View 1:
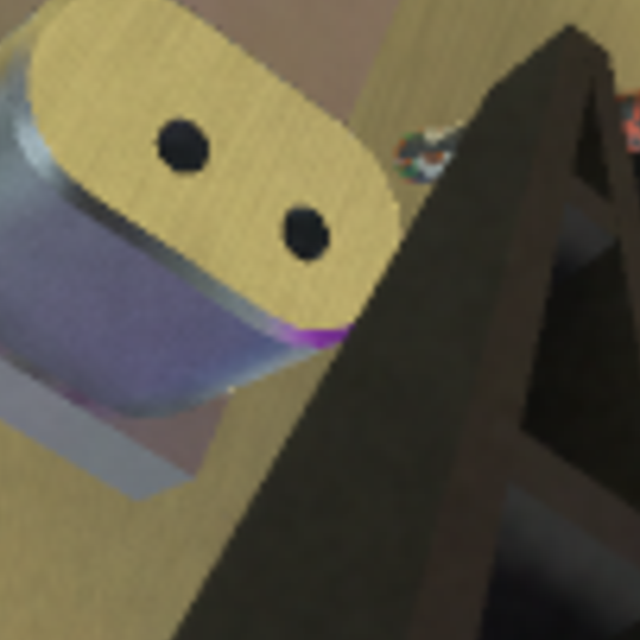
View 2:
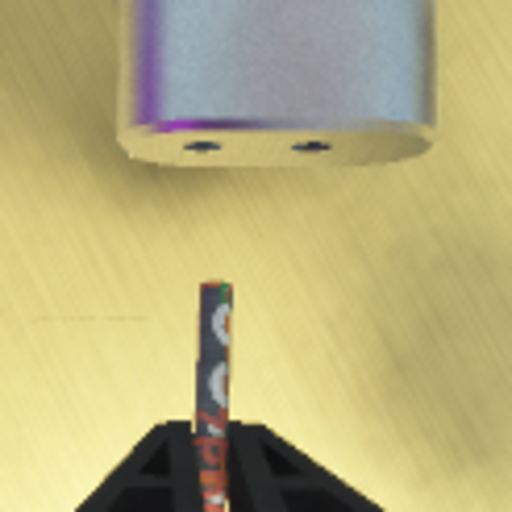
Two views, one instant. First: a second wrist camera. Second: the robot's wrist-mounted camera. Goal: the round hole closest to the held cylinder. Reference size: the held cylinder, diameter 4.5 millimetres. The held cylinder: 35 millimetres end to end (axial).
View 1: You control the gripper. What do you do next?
Swing the held cylinder's tail end 10.5 degrees toward the top of the picture and 10.1 degrees to the far side, pivoting on its tip. Shift the held cylinder 1.4 mm toward the bottom of the picture and 1.0 mm to the far side. Then push it straight in.
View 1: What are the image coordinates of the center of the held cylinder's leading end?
[415, 158]
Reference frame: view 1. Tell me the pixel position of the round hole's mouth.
[305, 233]
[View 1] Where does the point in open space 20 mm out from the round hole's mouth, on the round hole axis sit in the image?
[431, 167]
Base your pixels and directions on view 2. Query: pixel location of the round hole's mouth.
[203, 146]
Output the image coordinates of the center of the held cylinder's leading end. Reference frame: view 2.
[216, 286]
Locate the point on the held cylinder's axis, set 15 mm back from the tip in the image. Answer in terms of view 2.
[212, 394]
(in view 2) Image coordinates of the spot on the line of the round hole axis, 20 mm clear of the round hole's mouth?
[203, 288]
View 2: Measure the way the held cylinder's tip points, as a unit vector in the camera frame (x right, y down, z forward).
[0.06, -0.92, 0.38]
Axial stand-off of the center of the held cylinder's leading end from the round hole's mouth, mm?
19.8 mm
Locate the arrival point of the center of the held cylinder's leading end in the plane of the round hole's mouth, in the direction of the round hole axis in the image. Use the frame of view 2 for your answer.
[215, 146]
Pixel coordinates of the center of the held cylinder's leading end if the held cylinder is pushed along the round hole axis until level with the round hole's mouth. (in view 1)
[291, 224]
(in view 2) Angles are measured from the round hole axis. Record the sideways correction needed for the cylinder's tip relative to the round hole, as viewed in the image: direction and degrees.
Left, 2.3°
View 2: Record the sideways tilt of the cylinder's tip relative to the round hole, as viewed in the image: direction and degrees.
Right, 2.3°
